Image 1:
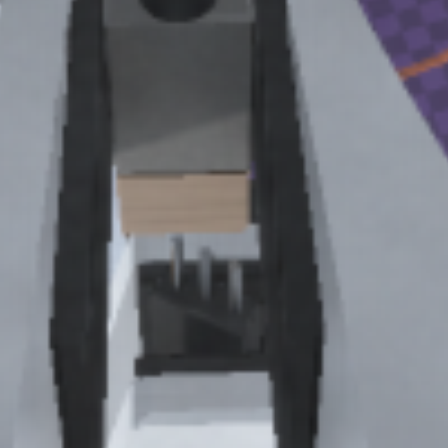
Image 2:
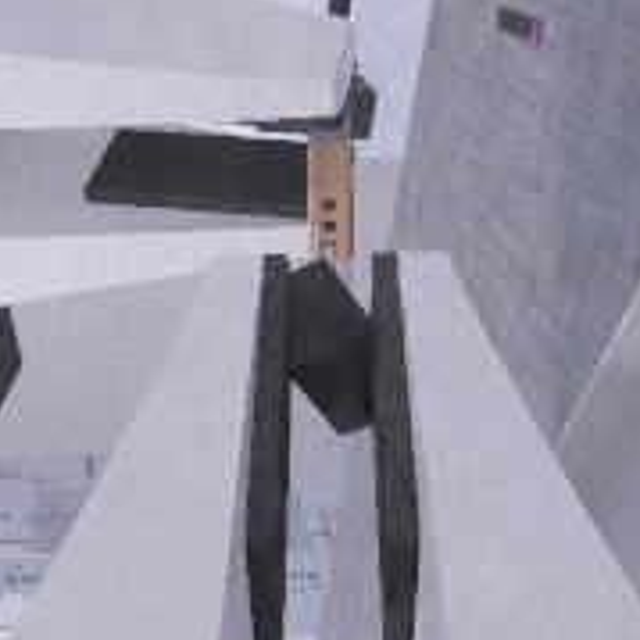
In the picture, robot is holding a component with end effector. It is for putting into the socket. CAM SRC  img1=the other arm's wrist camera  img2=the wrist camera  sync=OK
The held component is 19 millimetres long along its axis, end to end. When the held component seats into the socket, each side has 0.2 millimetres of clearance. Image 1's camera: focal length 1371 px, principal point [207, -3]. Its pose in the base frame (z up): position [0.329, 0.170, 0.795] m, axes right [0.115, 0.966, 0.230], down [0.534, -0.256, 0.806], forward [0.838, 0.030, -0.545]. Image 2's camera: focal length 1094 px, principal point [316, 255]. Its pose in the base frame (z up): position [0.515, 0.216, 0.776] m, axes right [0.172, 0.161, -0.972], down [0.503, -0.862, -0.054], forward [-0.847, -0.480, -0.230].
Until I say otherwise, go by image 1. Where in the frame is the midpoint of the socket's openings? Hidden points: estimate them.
[183, 211]
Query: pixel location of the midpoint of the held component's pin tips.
[205, 252]
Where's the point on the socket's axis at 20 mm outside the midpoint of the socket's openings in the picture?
[187, 344]
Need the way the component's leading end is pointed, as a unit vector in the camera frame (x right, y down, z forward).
[0.00, -0.68, -0.73]
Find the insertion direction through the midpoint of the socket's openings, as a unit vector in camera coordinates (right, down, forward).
[0.00, -0.68, -0.73]
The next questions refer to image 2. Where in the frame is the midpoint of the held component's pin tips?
[331, 249]
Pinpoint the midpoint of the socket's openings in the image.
[330, 227]
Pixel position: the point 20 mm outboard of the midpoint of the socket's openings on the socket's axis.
[332, 371]
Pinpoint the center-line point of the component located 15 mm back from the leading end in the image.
[332, 362]
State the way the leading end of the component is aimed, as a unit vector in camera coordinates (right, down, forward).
[0.01, -0.61, 0.79]
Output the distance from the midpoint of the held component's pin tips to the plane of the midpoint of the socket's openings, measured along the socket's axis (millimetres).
5.7 mm
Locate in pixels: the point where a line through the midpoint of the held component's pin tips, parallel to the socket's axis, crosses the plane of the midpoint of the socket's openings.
[330, 213]
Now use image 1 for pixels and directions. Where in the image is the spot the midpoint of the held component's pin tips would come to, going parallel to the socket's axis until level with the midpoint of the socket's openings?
[205, 211]
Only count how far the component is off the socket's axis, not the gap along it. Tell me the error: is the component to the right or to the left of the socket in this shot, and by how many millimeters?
To the right, 1.6 millimeters
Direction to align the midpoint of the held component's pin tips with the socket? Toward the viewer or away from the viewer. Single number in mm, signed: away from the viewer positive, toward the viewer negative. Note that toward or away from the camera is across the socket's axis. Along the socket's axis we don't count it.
0.0
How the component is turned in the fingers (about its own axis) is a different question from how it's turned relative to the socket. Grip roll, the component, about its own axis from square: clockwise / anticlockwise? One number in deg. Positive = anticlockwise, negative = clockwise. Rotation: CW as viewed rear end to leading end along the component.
+29.9
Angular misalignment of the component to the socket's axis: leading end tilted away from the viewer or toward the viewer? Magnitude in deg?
0.0°
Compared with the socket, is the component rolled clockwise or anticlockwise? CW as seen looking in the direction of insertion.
anticlockwise
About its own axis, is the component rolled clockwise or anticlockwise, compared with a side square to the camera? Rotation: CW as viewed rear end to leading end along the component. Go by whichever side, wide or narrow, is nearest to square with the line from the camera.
anticlockwise
